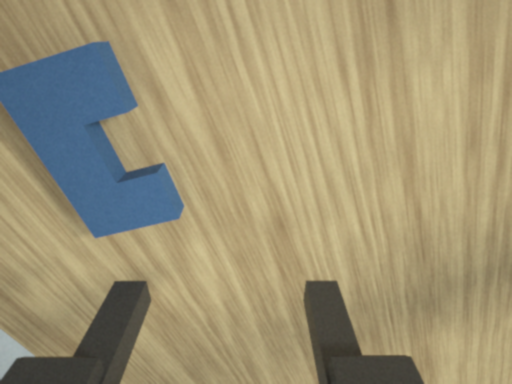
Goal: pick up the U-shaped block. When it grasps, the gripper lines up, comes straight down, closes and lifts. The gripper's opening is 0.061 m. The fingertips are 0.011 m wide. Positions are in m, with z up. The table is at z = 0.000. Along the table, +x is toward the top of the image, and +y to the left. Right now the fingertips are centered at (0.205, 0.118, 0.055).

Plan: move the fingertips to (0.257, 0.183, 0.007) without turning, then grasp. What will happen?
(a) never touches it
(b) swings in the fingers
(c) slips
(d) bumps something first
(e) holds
e
